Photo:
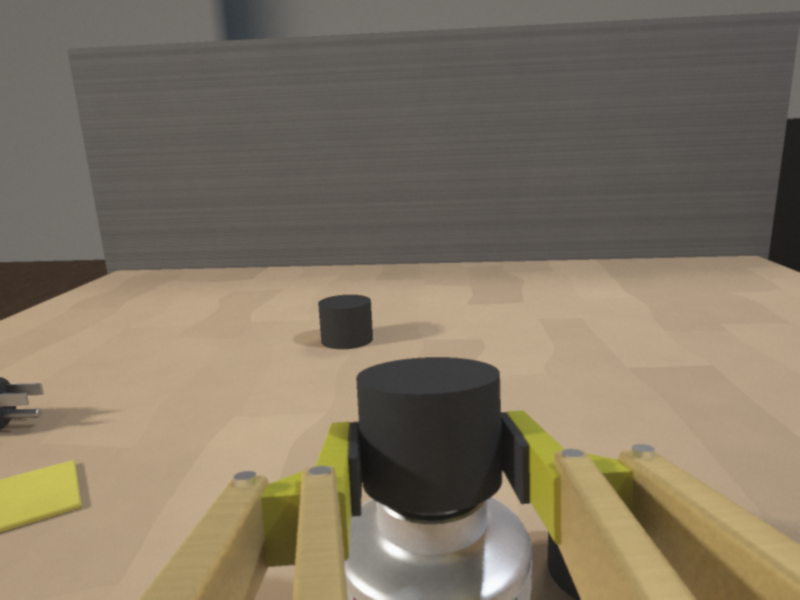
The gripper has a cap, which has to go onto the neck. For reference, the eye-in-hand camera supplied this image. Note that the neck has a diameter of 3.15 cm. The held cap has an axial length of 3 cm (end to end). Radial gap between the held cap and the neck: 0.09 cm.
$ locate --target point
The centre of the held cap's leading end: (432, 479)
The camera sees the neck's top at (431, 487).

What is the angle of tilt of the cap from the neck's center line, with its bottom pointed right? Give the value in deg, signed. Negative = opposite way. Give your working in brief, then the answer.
Bottom at (432, 479)
20 mm back along its center line: (429, 408)
If it were straight, that would be at (430, 412)
The difference has a component of 1.0 px left
At about 3.8 px/mm, that's 1.0 / 3.8 = 0.3 mm
Its upper end leans asin(0.3 / 20) = 1° that way, so its bottom points right
Answer: 1

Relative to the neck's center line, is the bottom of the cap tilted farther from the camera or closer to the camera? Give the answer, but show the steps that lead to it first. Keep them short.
If it were straight, the cap would be seen about 57° from end-on
It's seen about 66° from end-on
Its upper end leans 66 - 57 = 9° farther from the camera, so its bottom points closer to the camera
Answer: closer

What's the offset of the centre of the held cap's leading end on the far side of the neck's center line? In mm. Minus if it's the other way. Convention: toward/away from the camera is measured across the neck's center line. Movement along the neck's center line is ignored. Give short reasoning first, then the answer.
Bottom at (432, 479), neck at (431, 487)
Gap along the axis ≈ 5.9 mm
Pushed straight on, it lands at (432, 498)
Its miss has a component of 11.3 px closer to the camera
Scale that way ≈ 2.1 px/mm
Offset = 11.3 / 2.1 = 5.4 mm
Answer: -5.4
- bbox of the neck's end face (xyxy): [378, 459, 485, 520]
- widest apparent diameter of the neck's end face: 107 px
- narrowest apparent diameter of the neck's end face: 61 px
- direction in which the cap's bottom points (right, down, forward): [0.05, 0.99, 0.14]
